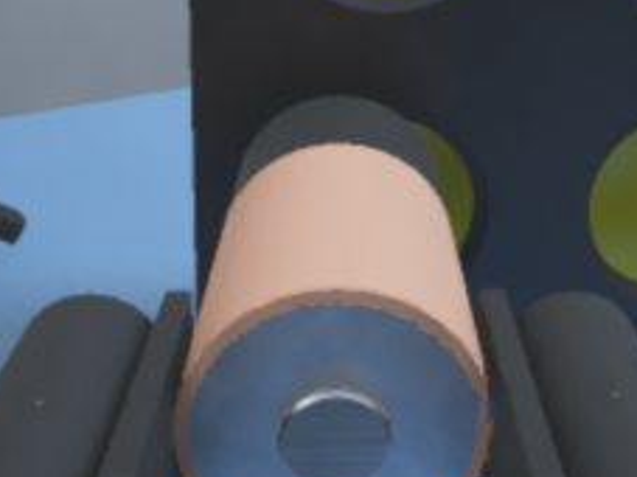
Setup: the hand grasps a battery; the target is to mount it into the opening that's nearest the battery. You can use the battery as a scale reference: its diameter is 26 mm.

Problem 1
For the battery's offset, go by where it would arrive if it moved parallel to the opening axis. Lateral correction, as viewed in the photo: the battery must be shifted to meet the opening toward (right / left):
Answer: Right
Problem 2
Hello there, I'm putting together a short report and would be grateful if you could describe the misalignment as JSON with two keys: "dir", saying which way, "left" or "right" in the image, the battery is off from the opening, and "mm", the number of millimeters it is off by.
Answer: {"dir": "left", "mm": 4.6}
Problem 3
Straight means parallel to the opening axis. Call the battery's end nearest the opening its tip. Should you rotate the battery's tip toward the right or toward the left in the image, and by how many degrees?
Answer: Toward the left, 4°
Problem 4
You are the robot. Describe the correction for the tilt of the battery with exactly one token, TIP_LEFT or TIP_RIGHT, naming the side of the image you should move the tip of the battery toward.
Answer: TIP_LEFT
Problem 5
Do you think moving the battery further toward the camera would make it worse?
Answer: Yes
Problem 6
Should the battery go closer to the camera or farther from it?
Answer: Farther
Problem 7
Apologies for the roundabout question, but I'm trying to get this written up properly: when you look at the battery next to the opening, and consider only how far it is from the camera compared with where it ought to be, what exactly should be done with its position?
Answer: Move it farther from the camera
